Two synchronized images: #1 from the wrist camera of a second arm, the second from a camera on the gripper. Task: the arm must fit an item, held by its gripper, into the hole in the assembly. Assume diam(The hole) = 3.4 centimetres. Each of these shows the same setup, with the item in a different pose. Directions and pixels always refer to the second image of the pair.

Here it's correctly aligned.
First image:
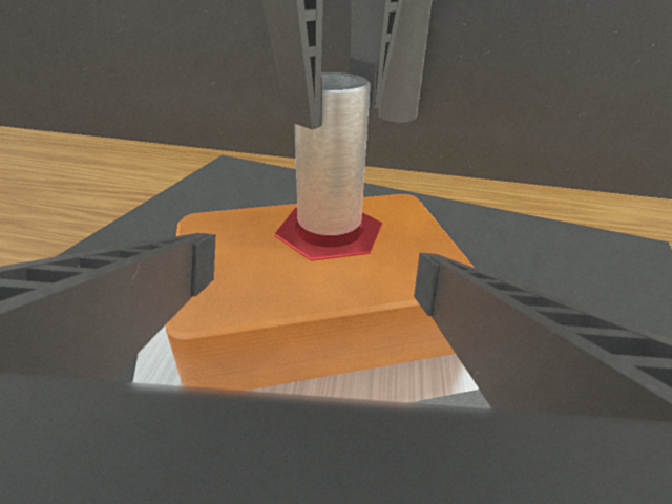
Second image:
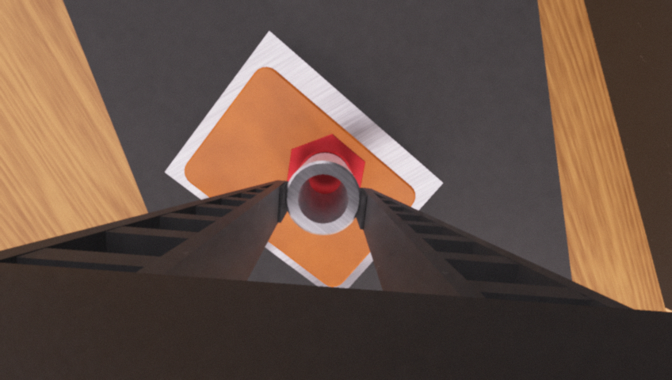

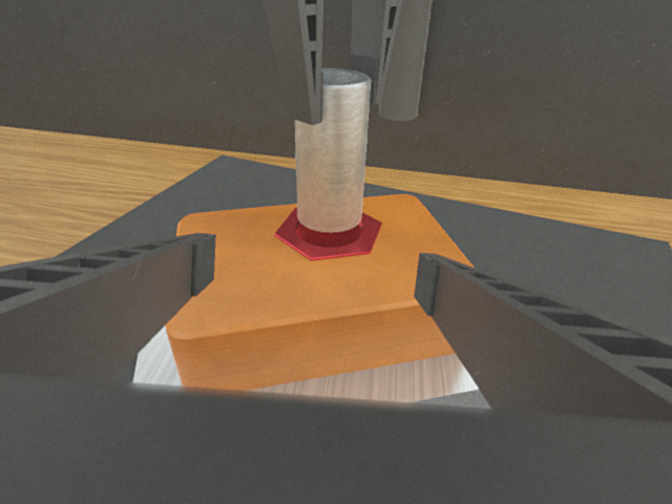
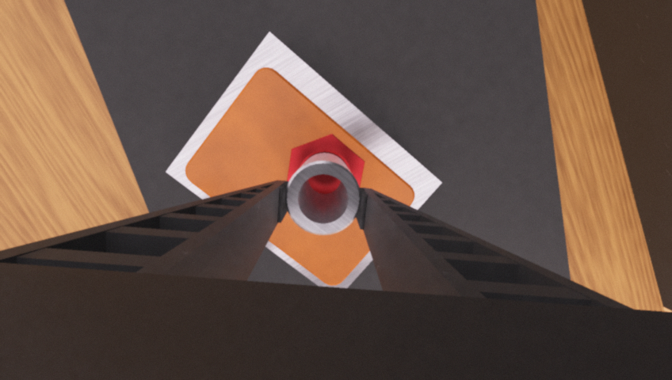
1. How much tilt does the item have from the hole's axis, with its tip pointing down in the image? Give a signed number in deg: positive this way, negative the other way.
0

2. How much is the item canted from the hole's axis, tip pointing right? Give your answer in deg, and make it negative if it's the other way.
0

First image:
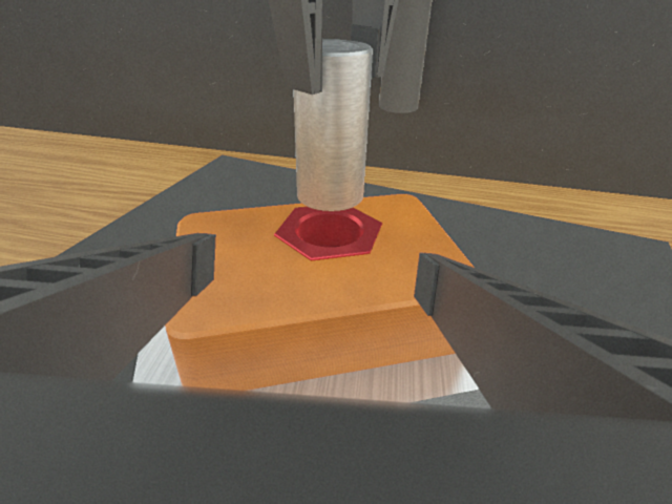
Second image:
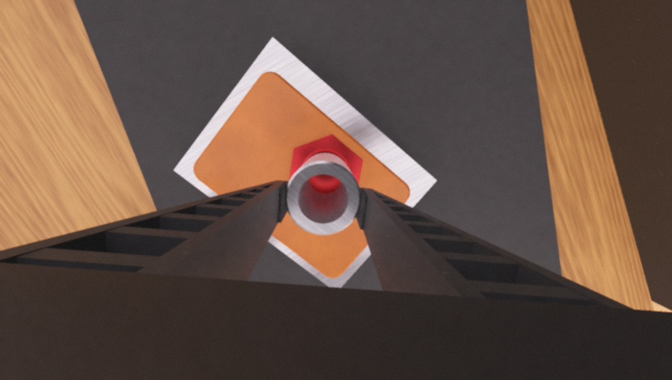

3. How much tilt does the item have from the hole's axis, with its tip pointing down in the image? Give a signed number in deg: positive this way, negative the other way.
0

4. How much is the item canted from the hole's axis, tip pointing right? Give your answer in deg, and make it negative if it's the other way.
0

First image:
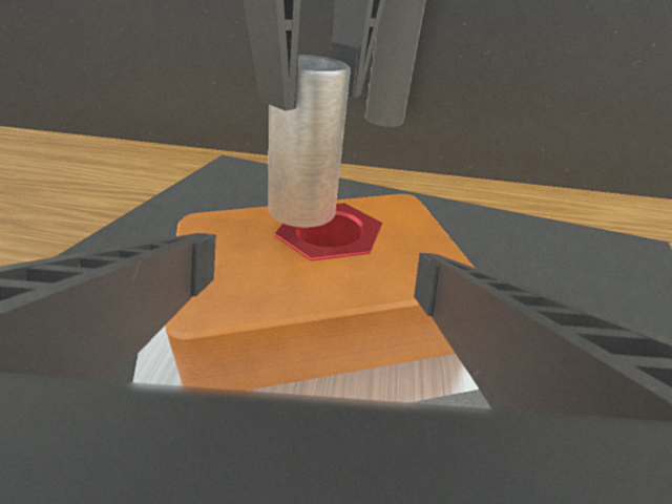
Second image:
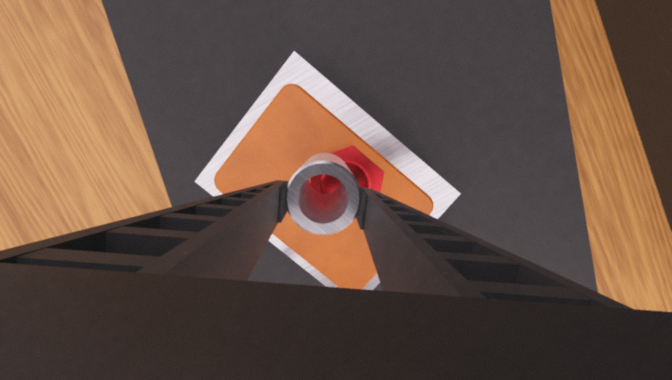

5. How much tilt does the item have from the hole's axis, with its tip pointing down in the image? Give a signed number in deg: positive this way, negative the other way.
-3

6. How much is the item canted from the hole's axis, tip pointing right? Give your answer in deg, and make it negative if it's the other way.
-3

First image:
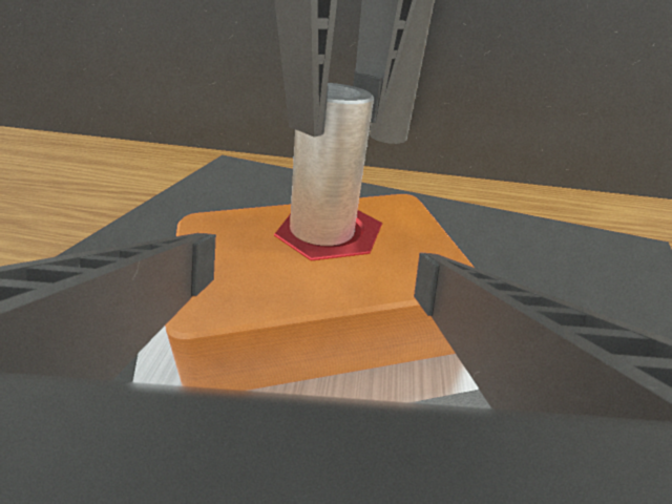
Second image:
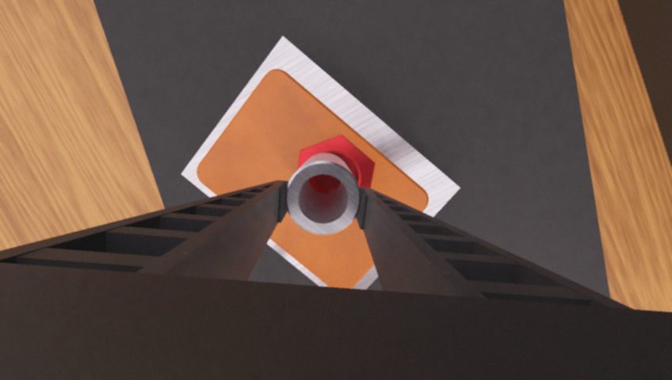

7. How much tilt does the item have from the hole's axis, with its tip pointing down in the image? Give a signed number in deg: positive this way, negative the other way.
-2

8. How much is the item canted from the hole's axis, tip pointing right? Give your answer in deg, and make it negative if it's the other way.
-5

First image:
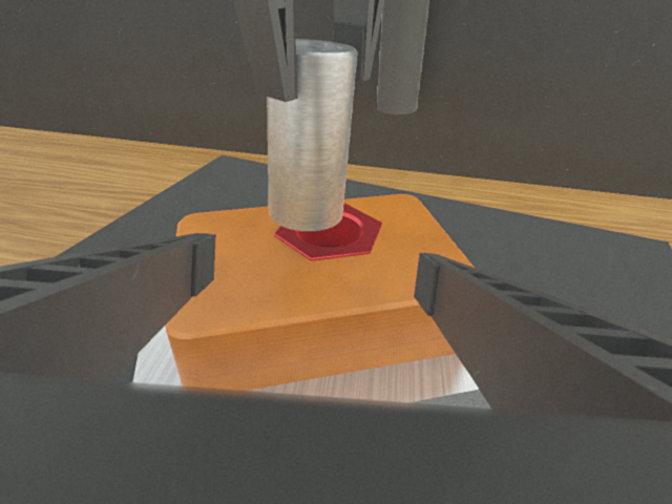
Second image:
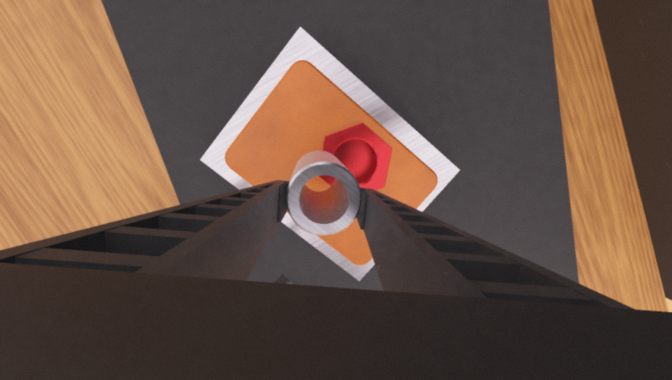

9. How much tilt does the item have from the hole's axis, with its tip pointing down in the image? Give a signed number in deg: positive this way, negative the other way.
-1

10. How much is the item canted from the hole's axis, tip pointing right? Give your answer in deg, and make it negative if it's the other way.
-3
